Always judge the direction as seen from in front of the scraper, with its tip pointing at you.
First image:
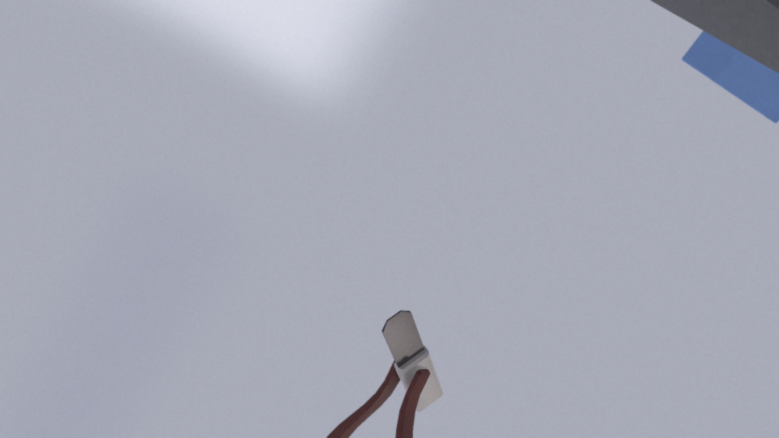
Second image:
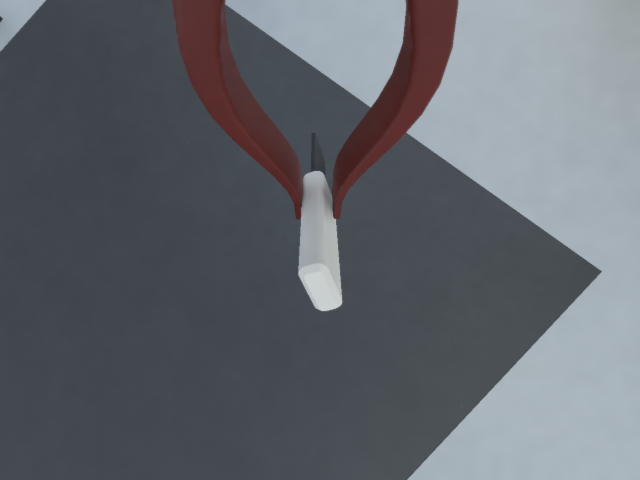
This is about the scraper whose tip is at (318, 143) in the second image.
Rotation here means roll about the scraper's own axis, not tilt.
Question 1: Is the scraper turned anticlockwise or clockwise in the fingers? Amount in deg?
clockwise, 18°

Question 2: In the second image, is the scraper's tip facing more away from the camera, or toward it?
away
